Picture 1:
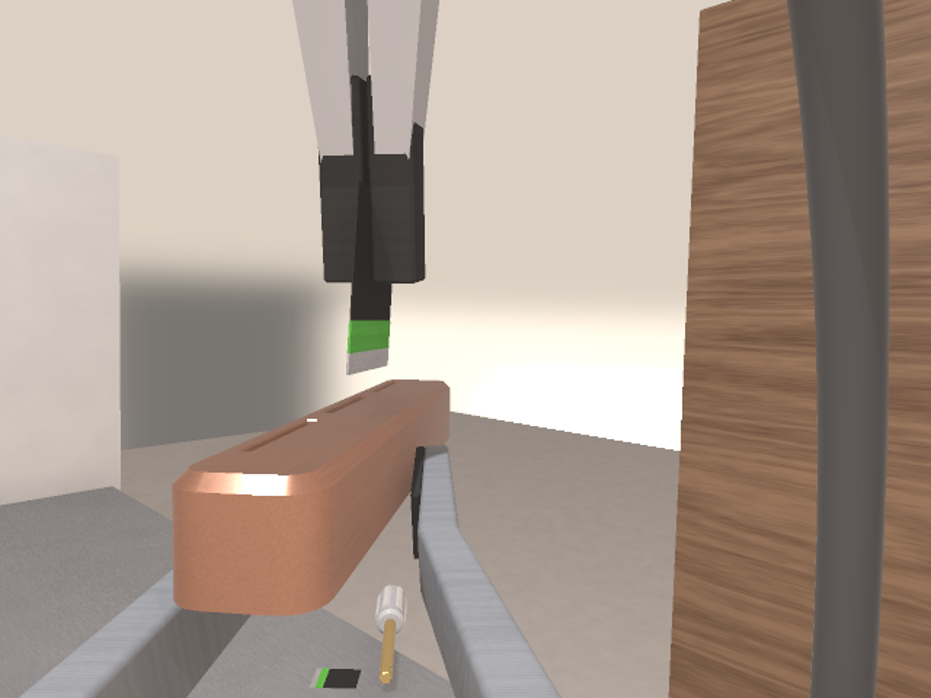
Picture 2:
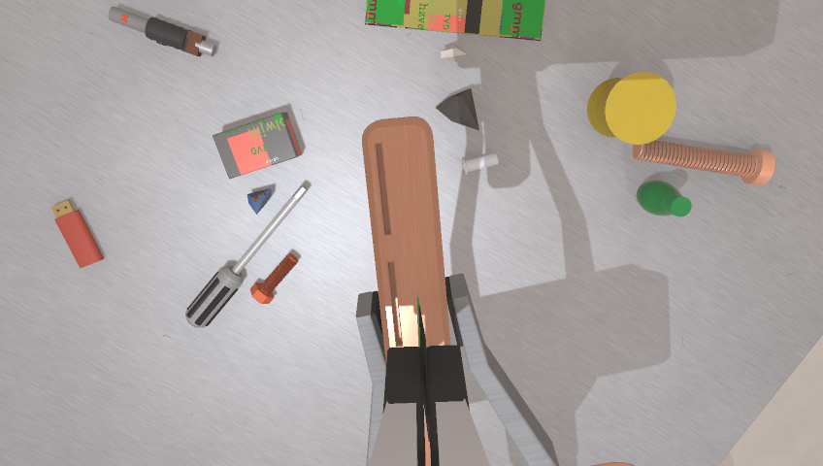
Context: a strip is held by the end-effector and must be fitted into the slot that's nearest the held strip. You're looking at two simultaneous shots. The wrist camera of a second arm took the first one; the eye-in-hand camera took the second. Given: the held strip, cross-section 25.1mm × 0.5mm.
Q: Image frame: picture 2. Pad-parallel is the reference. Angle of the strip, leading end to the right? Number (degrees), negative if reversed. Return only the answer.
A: -3
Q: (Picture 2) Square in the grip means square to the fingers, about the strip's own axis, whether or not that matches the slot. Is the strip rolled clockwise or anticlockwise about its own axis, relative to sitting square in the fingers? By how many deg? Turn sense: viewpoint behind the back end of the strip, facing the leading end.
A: 0°
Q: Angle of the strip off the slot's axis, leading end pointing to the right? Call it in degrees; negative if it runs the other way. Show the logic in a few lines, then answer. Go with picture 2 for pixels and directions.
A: Leading end at (418, 334)
30 mm back along its center line: (425, 382)
If it were straight, that would be at (418, 383)
The difference has a component of 6.9 px to the right
At about 4.21 px/mm, that's 6.9 / 4.21 = 1.6 mm
Its back end leans asin(1.6 / 30) = 3° that way, so its leading end points to the left
So: -3
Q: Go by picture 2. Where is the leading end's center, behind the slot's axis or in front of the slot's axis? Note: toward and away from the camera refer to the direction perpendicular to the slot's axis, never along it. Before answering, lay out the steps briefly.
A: Picture 2: leading end at (418, 334), slot at (395, 304)
Picture 1: leading end at (368, 369), slot at (347, 403)
Let g be the gap along the axis, d the offset away from picture 2's camera, and s the offset to the right in picture 2
s ≈ 7.4 mm
In picture 2 it looks 7.7 mm out along the axis: 0.34 g + 0.94 d - 0.06 s = 7.7
In picture 1 it looks 6.7 mm out along the axis: 0.99 g - 0.13 d - 0.06 s = 6.7
Solving: g = 8.0 mm, d = 5.8 mm
So: behind
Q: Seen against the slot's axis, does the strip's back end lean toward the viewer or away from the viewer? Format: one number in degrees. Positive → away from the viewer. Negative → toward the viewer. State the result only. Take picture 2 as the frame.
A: -1
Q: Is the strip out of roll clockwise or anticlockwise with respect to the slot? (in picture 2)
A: clockwise
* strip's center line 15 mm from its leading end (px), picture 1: (373, 295)
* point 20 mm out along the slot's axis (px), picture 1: (347, 310)
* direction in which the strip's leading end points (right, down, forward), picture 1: [-0.07, 1.00, 0.06]
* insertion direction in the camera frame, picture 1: [-0.01, 1.00, 0.05]
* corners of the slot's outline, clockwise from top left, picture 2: (387, 262), (393, 262), (401, 345), (396, 345)
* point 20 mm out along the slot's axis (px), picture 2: (392, 330)
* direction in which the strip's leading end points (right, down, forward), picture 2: [-0.04, -0.21, 0.98]
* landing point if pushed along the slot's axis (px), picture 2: (418, 324)
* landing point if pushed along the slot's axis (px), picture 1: (368, 409)
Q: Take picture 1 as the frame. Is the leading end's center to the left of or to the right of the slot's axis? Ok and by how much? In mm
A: right, 4.4 mm
